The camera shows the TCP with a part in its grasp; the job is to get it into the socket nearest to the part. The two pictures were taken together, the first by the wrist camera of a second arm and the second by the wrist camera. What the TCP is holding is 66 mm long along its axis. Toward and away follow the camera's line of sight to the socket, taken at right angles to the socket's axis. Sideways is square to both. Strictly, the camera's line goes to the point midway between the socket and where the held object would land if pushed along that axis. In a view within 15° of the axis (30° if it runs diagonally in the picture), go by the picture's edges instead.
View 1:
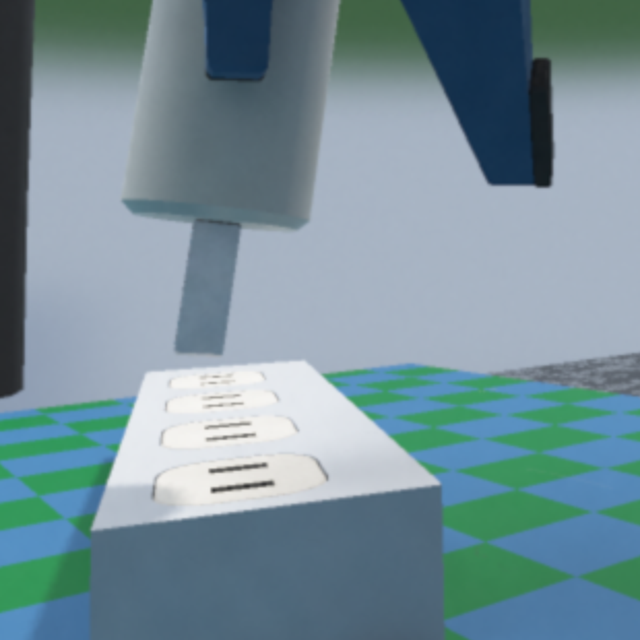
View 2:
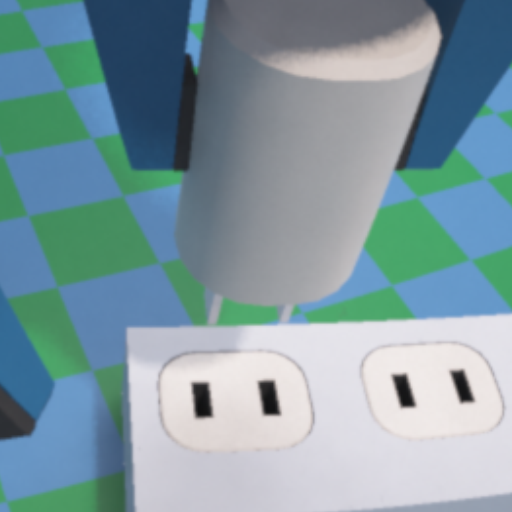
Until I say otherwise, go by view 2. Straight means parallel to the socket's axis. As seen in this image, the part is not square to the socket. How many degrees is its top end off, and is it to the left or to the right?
3 degrees, to the right

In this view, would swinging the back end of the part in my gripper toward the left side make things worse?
No

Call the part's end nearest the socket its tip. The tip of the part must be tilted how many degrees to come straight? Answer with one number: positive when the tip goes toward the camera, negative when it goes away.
+7°

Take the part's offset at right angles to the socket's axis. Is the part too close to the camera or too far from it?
Too far

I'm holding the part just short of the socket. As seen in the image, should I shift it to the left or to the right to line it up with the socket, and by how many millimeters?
To the right, 1.9 mm

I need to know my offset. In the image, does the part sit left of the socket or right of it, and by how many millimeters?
Left of it, 1.9 mm
